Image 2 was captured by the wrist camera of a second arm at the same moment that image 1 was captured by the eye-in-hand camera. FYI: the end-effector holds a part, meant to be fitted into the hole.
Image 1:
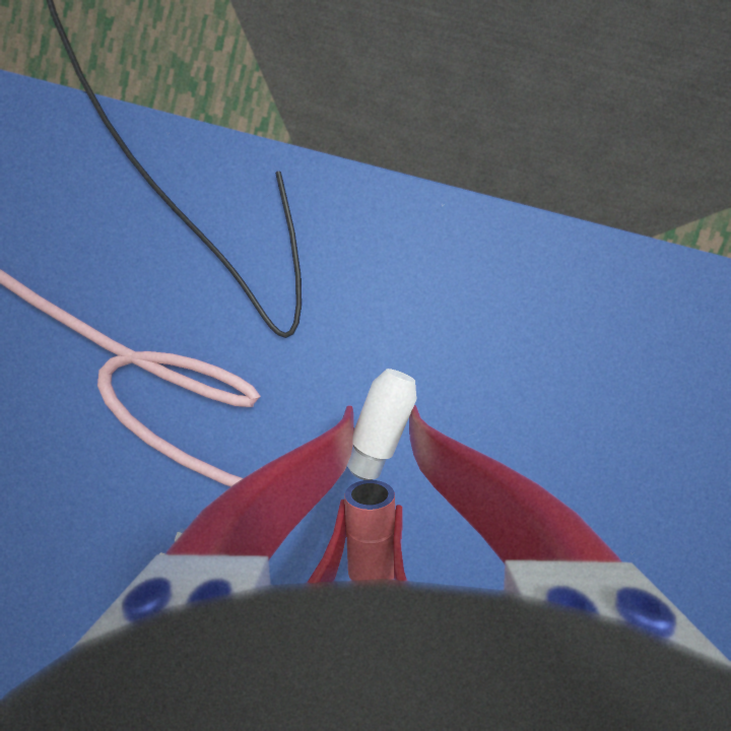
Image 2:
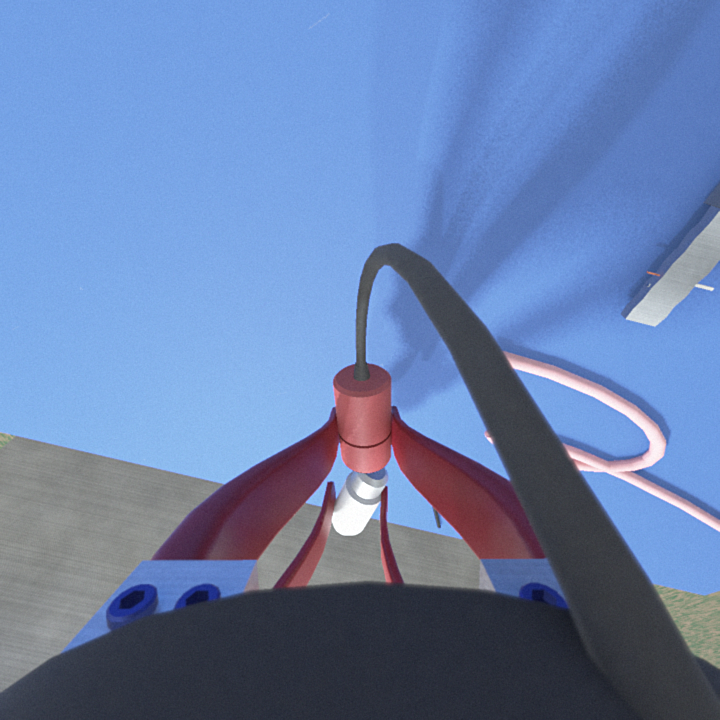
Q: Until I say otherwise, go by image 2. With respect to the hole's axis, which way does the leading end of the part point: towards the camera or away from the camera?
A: Towards
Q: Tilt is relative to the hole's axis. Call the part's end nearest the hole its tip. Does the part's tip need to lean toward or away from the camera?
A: It needs to lean away from the camera.
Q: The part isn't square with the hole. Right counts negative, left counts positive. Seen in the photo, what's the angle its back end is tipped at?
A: 21.5°
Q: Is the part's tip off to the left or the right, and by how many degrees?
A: The right, 21.5°
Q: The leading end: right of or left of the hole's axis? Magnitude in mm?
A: Right, 3.4 mm
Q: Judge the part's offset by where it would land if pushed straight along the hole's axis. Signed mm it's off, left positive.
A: -3.4 mm
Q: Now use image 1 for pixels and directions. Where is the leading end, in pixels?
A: (361, 472)
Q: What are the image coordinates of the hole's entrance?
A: (369, 493)
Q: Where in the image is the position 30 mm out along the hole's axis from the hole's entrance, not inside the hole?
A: (368, 432)
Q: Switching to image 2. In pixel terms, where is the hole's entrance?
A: (366, 453)
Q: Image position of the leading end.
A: (374, 469)
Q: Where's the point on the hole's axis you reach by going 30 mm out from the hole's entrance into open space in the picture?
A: (368, 494)
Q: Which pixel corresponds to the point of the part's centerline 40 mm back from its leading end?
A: (349, 514)
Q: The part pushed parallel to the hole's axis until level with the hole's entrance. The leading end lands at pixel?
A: (373, 453)
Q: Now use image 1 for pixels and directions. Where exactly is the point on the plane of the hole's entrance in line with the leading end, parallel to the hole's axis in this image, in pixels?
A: (362, 493)
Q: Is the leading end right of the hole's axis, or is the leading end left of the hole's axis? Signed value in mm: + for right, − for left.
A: -3.5
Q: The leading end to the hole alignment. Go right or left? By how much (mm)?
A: Right, 3.5 mm
